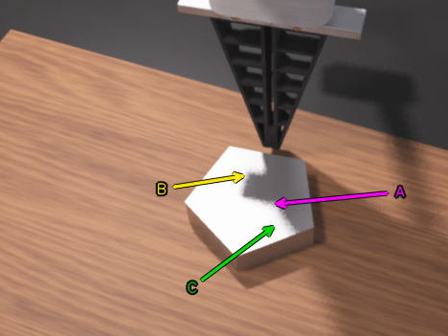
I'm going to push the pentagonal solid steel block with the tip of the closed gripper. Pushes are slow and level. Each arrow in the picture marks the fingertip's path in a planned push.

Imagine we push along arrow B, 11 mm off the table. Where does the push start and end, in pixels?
From (174, 186) to (242, 176)

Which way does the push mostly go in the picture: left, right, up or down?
right

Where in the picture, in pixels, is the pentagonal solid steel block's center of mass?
(254, 205)

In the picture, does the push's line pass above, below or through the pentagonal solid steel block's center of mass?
Above it

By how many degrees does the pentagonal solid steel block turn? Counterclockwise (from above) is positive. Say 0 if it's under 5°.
-23
